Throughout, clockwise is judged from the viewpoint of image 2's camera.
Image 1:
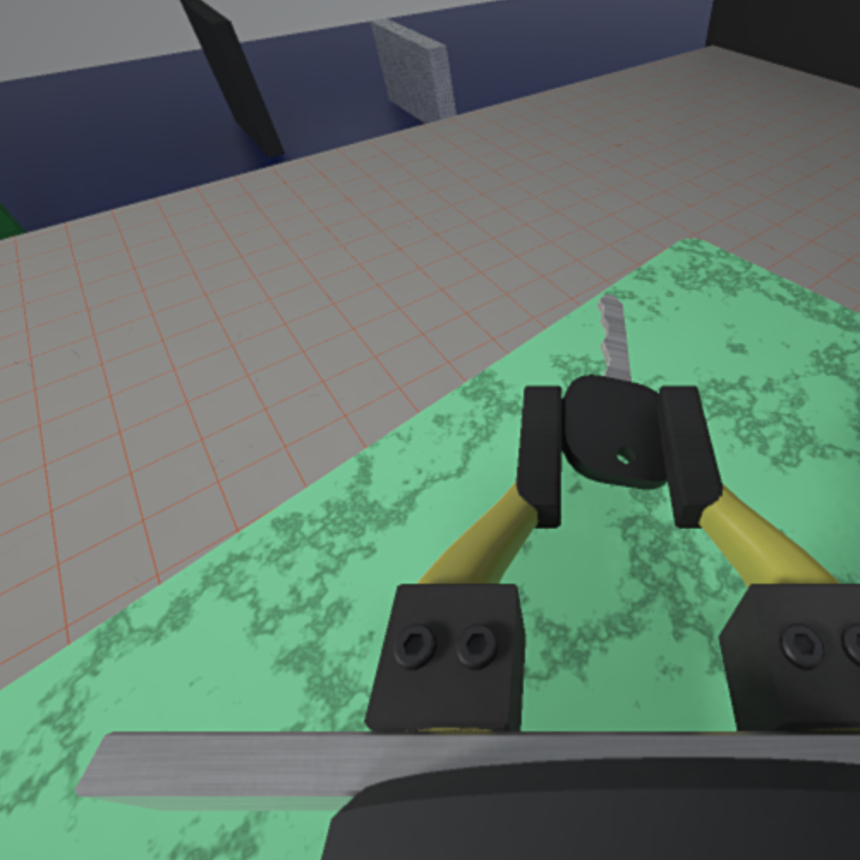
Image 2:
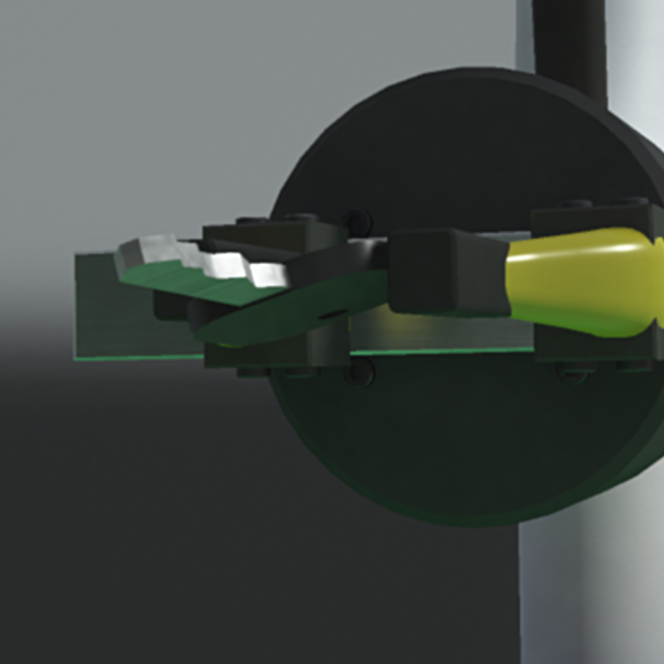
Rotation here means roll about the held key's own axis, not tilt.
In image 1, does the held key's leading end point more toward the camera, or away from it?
Away
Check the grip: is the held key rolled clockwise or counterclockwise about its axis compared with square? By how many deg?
Counterclockwise, 17°
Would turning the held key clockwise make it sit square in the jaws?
Yes
